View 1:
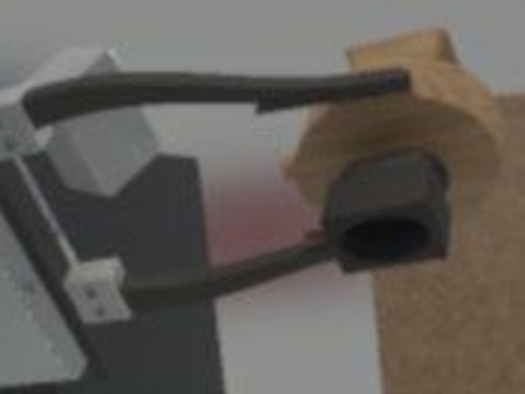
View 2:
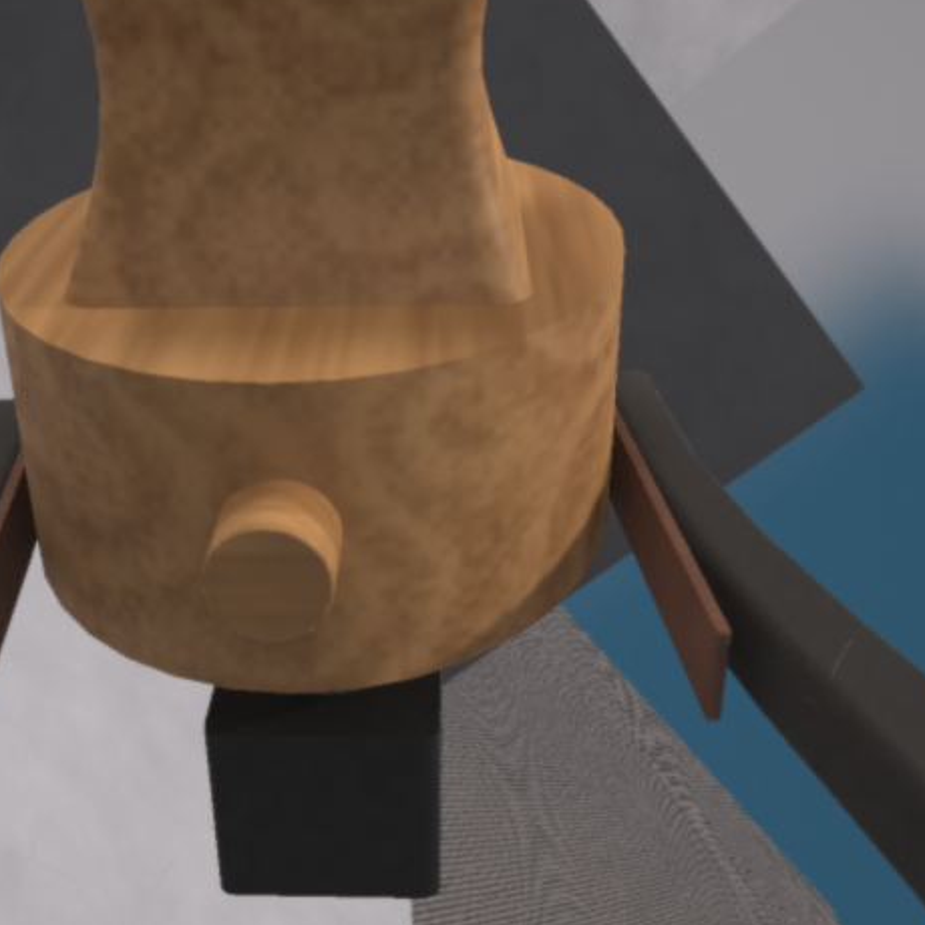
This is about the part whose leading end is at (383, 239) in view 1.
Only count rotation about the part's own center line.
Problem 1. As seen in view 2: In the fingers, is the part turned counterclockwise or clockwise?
clockwise

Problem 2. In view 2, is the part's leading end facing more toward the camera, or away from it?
away

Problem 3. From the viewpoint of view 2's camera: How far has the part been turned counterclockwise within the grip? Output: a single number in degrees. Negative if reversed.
-5.9

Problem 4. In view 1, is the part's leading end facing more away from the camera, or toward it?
toward
